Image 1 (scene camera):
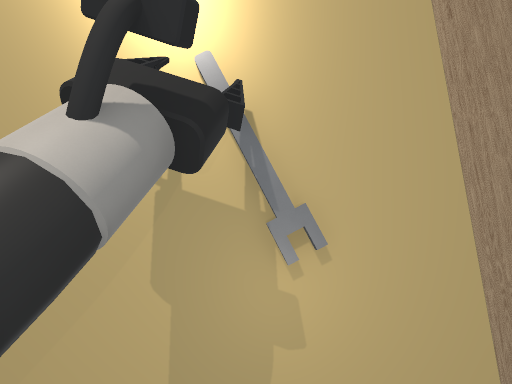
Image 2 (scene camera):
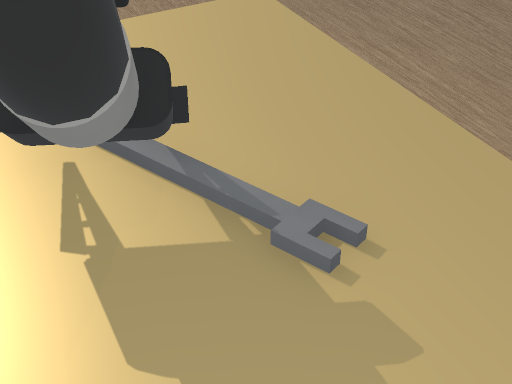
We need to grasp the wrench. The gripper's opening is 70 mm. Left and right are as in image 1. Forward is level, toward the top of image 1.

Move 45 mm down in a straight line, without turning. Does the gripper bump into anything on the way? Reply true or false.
true
